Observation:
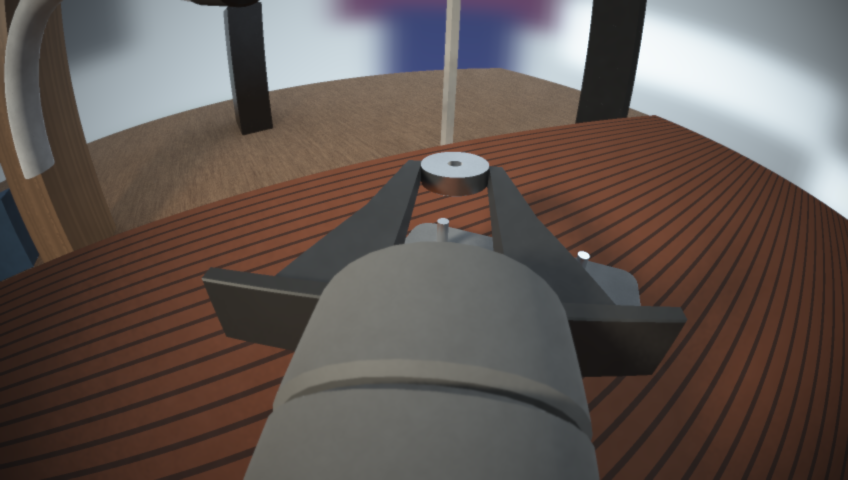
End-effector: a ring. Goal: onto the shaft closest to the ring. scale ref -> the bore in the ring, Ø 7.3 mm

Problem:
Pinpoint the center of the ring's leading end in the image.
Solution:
(454, 181)

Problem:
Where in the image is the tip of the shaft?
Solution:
(443, 221)

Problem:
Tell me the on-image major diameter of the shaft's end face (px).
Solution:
12 px

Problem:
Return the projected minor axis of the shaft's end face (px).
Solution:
6 px

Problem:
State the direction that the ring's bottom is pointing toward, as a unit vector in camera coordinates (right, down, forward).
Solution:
[0.02, 0.83, 0.56]

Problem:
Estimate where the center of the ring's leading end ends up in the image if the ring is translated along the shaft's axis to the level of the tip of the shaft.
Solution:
(451, 217)

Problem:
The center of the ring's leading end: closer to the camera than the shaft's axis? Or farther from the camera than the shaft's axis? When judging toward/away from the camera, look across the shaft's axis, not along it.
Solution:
Farther

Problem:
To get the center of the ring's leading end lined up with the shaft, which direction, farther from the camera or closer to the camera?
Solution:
Closer

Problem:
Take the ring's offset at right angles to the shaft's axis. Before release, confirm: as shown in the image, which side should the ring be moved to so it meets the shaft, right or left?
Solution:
Left

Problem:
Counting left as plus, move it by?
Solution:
4.3 mm
